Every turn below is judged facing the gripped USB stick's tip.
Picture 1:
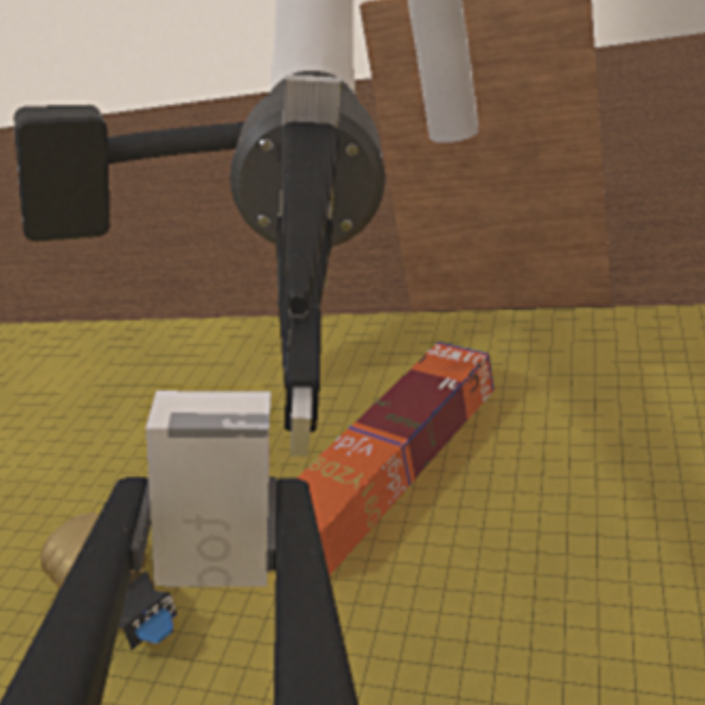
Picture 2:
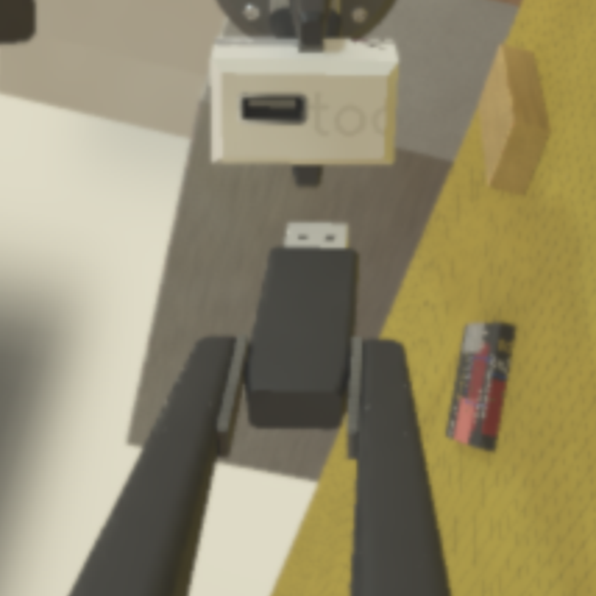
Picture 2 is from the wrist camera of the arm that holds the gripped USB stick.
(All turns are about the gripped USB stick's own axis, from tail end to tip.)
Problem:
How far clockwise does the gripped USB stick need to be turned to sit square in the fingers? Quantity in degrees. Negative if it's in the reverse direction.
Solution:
0.0

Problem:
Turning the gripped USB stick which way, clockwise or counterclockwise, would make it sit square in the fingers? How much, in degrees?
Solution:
0.0 degrees
